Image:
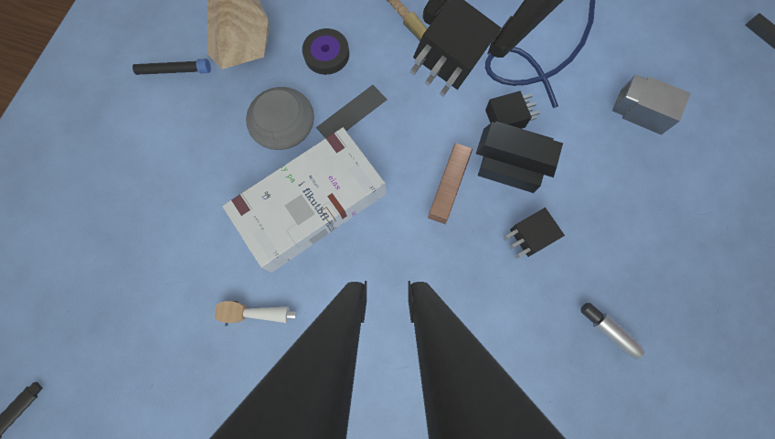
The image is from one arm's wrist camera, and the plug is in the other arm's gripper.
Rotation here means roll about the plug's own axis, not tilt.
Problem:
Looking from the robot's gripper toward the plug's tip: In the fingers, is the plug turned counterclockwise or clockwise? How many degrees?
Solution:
counterclockwise, 14°
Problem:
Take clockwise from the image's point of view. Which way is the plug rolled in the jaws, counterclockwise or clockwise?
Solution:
clockwise
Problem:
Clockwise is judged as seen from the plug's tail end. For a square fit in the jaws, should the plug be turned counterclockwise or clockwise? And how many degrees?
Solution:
clockwise, 14°
